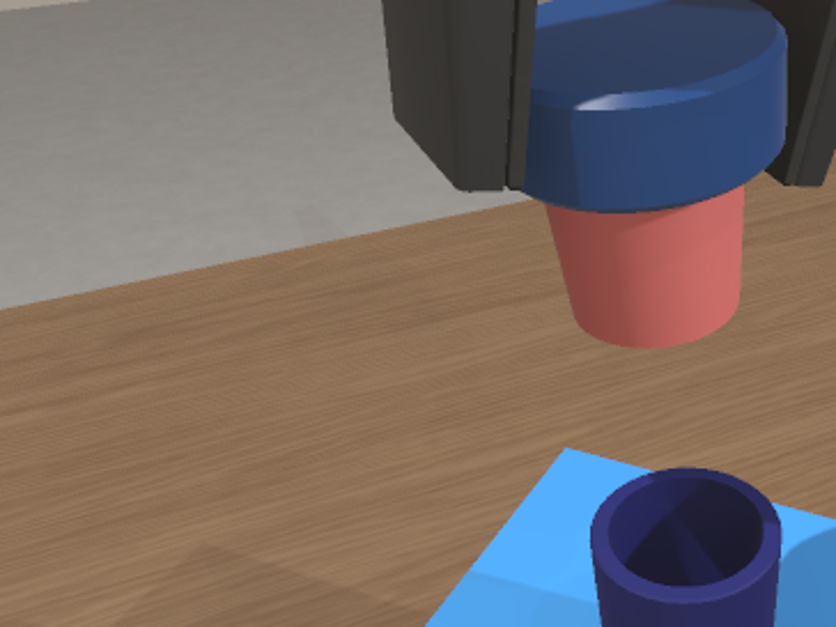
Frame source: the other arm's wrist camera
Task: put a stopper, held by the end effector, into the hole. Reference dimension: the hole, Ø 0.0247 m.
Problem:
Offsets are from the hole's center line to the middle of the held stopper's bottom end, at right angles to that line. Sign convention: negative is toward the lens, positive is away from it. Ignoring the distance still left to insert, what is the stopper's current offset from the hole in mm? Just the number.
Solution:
7

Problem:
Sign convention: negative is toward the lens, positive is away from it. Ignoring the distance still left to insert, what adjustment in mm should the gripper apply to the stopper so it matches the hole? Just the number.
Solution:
-7

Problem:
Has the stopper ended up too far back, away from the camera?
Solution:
Yes

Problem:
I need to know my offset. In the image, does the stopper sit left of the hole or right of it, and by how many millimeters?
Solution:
Left of it, 3 mm

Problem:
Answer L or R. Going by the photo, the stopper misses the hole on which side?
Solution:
L

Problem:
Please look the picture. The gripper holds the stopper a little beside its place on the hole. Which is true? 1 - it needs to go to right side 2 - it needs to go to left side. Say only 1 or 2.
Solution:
1

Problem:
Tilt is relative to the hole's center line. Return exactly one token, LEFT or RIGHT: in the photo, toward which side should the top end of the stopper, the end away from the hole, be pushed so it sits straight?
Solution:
RIGHT
